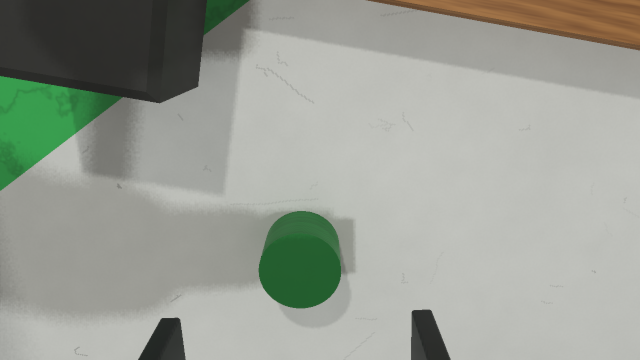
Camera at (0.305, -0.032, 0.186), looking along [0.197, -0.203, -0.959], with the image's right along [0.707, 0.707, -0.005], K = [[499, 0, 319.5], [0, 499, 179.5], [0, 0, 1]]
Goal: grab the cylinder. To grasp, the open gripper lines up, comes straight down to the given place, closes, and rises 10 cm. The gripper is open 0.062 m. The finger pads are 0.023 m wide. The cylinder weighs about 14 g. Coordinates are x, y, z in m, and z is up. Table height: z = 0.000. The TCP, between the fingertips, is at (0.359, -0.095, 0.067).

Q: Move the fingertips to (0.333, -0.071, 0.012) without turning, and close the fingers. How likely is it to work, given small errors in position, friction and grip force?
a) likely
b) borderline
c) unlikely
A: c
